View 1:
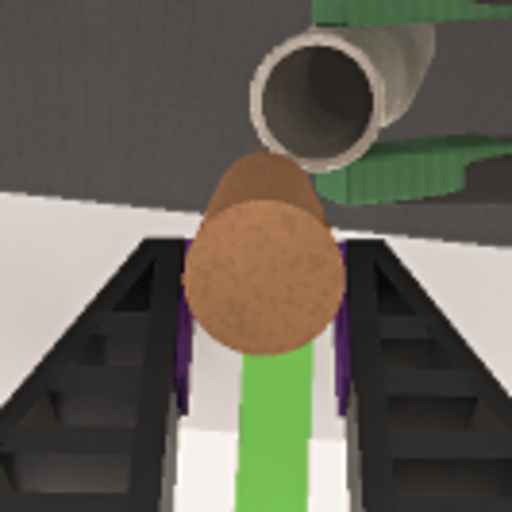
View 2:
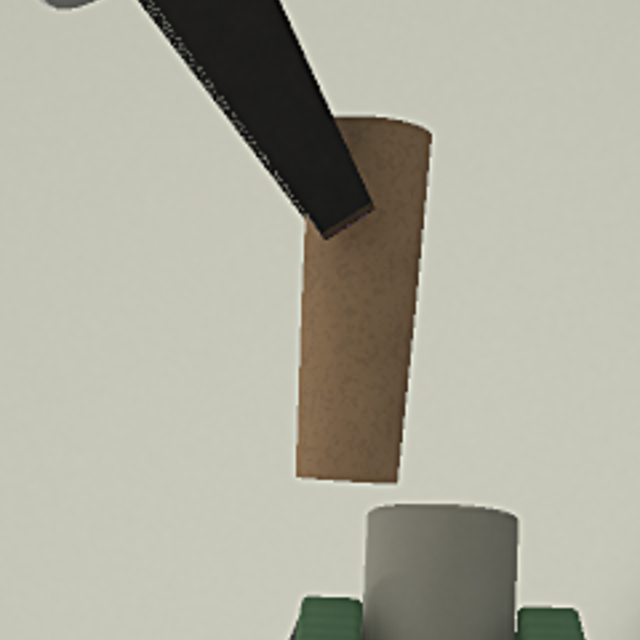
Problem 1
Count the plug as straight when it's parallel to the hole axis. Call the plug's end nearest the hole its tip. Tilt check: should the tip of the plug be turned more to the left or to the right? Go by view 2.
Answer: right
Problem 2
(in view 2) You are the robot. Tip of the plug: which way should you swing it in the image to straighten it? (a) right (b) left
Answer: a
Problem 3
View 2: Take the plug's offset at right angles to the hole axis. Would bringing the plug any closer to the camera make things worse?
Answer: No
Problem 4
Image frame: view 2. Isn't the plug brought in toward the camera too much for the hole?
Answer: No
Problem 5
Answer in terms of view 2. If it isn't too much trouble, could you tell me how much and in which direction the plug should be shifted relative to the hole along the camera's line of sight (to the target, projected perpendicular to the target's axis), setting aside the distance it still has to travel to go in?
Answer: 7 mm toward the camera
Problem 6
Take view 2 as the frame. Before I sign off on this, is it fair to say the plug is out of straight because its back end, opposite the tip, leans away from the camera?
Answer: No
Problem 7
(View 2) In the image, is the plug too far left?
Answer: Yes
